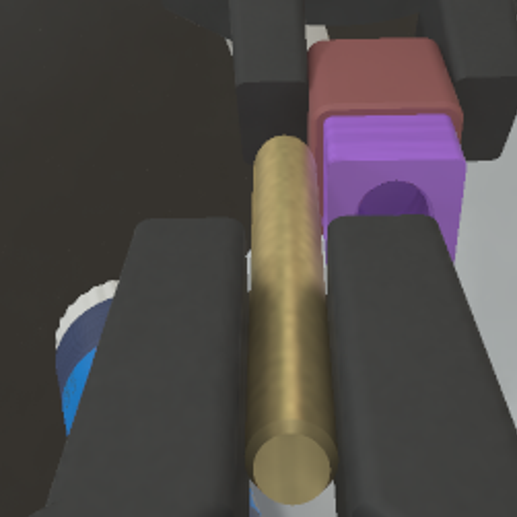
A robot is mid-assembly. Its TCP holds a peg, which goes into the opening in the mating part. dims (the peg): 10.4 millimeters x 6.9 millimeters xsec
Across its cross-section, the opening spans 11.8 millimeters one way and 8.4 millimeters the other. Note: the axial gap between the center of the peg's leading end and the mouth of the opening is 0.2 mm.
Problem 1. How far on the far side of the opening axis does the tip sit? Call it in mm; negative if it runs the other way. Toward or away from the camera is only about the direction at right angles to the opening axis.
-9.7
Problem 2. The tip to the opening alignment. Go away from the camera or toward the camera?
Away
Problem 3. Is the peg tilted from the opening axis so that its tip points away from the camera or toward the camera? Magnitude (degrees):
0°
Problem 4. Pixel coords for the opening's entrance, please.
(393, 223)
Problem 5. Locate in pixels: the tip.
(284, 168)
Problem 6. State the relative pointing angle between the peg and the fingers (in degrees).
0°
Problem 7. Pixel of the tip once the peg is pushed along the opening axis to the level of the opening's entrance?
(284, 168)
